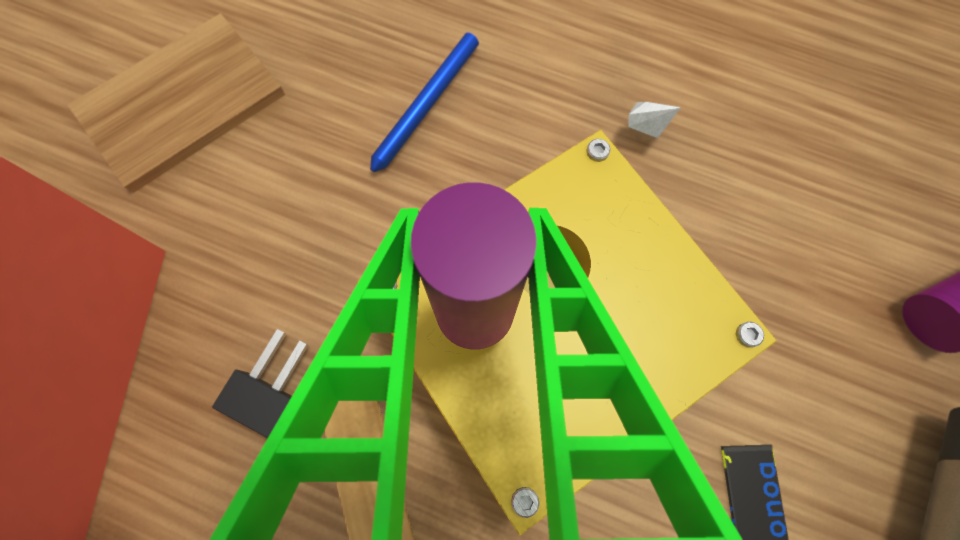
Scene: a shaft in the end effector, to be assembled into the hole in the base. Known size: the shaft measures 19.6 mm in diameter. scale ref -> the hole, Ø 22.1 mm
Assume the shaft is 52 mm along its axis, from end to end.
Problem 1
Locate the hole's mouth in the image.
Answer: (551, 262)
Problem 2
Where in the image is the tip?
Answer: (475, 310)
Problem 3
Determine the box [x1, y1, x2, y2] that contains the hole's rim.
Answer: [511, 224, 590, 300]
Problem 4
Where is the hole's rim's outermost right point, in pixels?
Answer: (590, 262)
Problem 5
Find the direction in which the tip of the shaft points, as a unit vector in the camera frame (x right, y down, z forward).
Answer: [0.00, 0.28, 0.96]
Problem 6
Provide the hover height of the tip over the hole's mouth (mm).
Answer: 10.1
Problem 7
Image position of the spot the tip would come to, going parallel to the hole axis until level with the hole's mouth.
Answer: (475, 318)
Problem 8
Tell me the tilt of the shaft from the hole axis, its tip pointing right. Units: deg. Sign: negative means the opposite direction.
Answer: 0
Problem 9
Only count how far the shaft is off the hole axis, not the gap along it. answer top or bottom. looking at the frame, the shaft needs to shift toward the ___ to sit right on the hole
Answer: top
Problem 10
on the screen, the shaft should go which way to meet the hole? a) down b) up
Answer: b
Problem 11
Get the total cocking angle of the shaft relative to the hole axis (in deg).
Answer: 0
